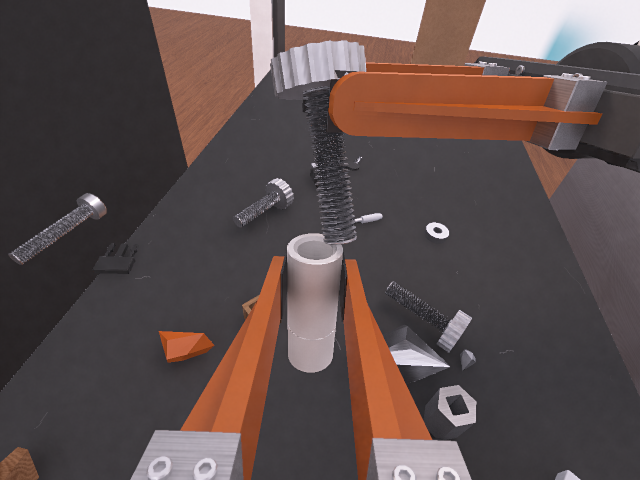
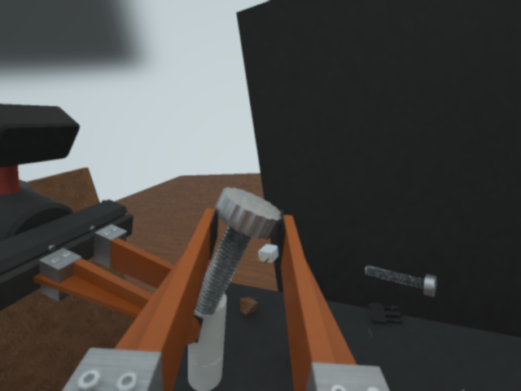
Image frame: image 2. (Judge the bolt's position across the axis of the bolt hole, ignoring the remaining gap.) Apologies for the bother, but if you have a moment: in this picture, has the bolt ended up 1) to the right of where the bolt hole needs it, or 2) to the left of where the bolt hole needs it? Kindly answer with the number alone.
2

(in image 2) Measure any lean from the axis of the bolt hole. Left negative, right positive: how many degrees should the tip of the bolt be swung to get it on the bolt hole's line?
20°

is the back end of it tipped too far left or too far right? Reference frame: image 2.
right

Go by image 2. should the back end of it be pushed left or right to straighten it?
left

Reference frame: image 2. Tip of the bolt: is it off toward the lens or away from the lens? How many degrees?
Toward the lens, 2°

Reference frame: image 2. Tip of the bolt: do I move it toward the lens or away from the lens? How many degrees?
Away from the lens, 2°

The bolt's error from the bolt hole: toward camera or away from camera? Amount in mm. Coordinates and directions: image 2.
Toward camera, 11.4 mm.

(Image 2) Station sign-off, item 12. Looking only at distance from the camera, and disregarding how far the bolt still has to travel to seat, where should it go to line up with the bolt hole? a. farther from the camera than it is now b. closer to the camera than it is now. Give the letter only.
a
